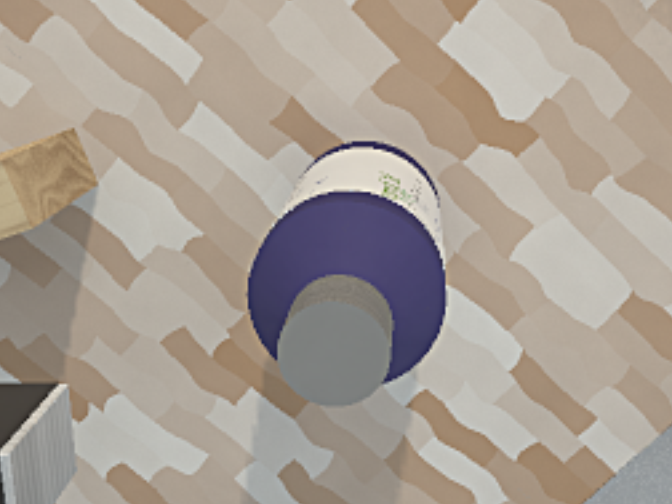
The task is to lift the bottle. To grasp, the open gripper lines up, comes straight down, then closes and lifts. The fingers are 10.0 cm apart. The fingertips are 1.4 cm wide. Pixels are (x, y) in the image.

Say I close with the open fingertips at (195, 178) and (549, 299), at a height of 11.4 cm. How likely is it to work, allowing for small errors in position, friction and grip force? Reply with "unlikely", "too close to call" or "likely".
unlikely
